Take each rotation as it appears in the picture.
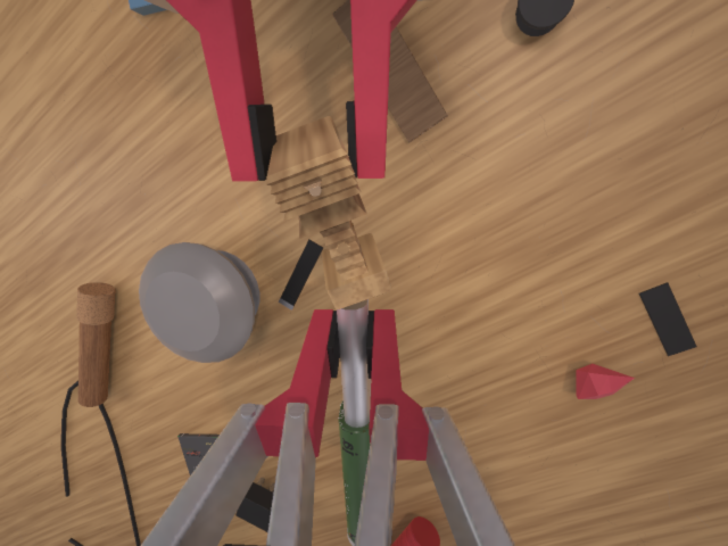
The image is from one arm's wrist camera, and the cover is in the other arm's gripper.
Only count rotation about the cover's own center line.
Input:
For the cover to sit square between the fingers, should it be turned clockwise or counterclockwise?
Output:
Clockwise
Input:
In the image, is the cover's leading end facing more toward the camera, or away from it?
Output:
Away
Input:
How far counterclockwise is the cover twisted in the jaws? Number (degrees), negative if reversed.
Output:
+12.2
